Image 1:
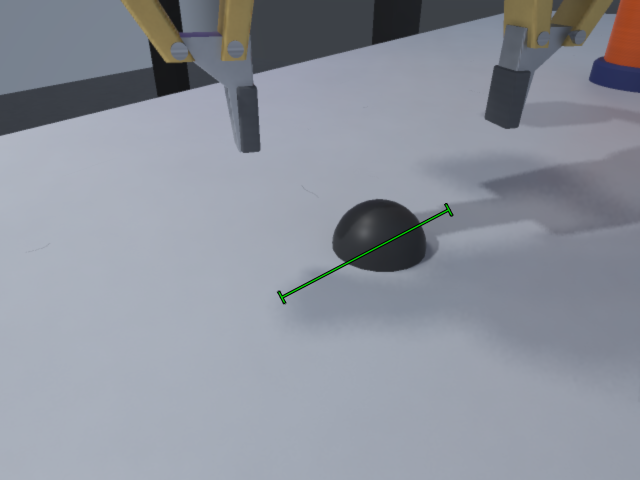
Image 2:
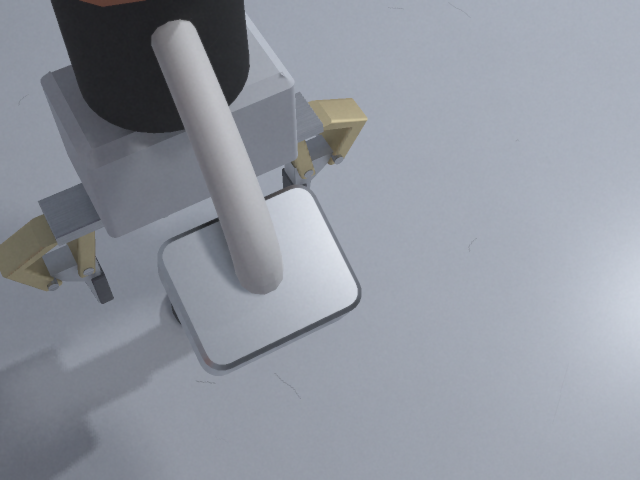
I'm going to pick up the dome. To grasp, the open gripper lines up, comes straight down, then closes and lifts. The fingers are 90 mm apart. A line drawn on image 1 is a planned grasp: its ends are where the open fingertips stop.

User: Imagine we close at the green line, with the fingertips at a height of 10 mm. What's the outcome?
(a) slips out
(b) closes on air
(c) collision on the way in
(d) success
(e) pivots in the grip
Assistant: a

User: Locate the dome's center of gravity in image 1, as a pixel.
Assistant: (379, 230)
